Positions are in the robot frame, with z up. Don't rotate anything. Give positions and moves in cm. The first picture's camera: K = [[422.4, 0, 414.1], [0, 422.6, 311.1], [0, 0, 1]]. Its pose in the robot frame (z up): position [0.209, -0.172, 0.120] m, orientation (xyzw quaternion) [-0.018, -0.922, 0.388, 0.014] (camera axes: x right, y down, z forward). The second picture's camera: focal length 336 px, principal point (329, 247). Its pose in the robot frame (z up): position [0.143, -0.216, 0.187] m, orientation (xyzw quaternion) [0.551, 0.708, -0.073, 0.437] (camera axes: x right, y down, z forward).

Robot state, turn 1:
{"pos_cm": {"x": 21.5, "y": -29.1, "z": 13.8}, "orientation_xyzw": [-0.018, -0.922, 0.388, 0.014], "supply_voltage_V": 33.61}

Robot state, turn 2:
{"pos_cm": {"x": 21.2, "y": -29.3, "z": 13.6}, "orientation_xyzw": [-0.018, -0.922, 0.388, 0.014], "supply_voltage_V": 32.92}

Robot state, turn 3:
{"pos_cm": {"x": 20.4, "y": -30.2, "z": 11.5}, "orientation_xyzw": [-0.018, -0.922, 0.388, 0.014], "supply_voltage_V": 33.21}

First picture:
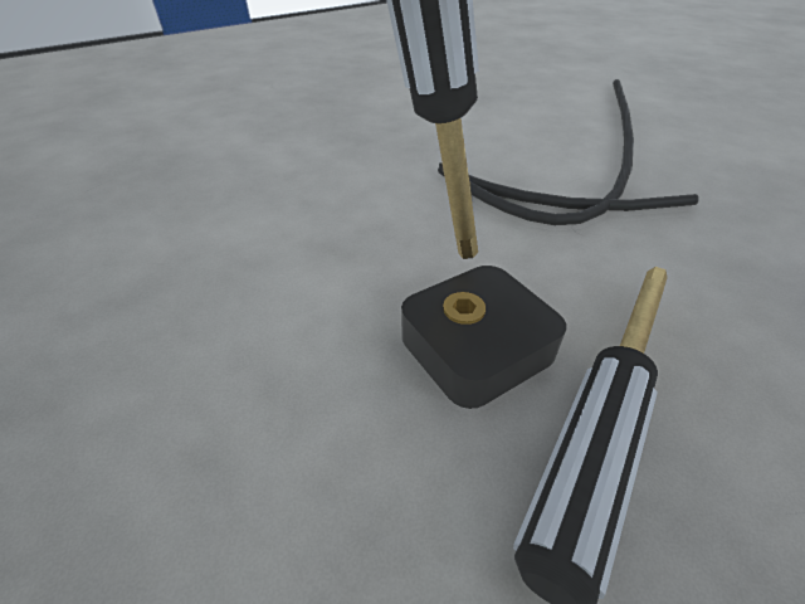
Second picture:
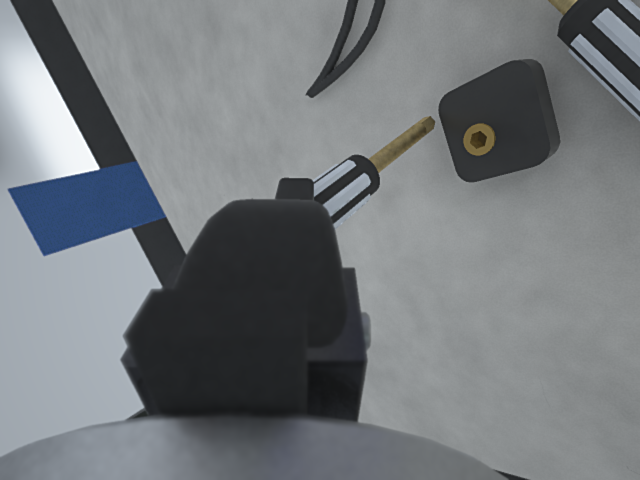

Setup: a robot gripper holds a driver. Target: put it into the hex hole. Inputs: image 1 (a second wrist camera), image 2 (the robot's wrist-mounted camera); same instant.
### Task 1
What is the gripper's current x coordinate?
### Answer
20.4 cm
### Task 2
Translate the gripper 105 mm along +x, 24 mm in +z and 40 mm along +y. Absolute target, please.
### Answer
{"x": 30.9, "y": -26.2, "z": 13.9}
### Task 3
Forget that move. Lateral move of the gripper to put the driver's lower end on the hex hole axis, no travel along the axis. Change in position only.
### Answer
{"x": 0.5, "y": 2.6, "z": 0.0}
